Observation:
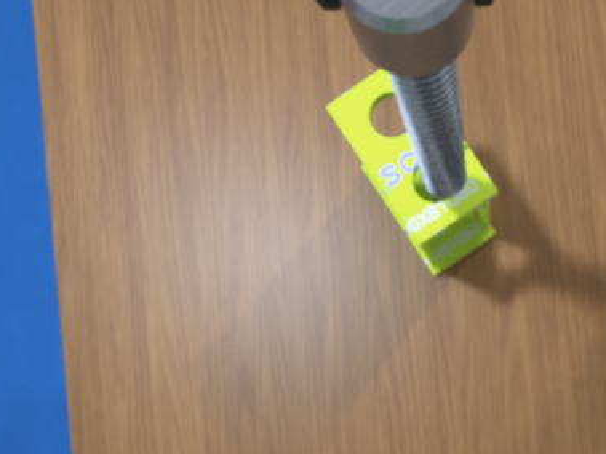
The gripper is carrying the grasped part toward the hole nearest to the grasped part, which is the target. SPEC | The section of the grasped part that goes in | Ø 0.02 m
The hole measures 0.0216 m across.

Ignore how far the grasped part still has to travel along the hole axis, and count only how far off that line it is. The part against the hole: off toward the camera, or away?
toward the camera

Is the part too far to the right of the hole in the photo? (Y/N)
Y

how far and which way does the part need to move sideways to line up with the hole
4.5 mm left

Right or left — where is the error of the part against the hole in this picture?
Right
